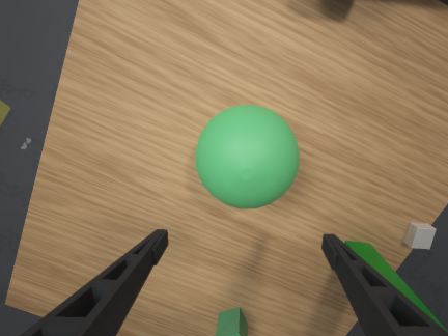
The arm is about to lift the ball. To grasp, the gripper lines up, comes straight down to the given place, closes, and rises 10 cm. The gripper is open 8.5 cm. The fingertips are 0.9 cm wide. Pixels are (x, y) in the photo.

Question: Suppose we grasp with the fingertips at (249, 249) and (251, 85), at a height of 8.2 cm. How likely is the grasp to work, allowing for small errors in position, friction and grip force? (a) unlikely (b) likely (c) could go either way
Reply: a
